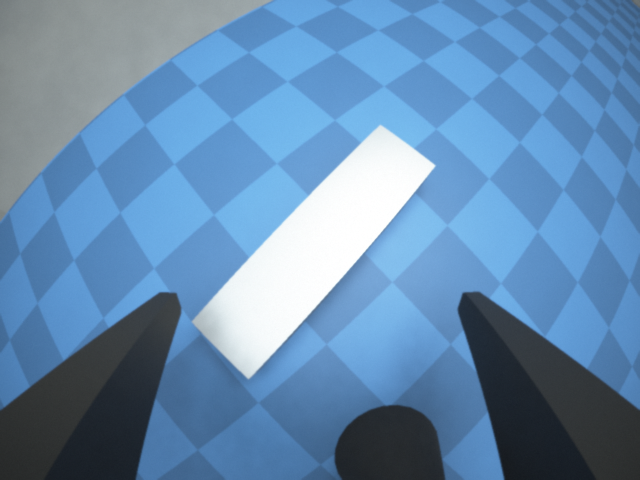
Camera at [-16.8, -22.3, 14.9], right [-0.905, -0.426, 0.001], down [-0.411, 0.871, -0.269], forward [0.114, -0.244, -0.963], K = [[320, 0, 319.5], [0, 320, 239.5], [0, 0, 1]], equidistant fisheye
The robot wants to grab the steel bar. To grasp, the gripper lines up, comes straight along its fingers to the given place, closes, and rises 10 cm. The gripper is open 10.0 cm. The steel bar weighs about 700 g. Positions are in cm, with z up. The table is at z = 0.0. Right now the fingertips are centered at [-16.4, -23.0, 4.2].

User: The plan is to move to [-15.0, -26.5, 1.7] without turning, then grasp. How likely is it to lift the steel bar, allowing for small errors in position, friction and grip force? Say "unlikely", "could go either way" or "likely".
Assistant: unlikely
